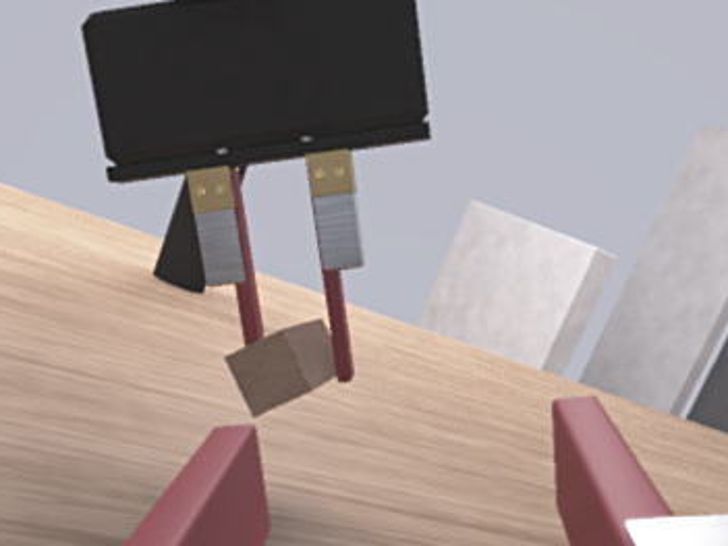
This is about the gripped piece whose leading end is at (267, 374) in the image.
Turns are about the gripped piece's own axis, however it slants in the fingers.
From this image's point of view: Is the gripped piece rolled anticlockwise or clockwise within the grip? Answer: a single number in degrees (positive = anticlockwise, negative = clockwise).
18
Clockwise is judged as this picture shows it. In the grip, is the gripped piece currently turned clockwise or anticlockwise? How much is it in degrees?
18° anticlockwise
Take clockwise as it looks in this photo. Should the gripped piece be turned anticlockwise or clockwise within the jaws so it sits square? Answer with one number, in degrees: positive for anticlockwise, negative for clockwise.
-18
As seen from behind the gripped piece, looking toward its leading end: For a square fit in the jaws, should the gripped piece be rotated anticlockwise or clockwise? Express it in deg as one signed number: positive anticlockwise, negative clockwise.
18
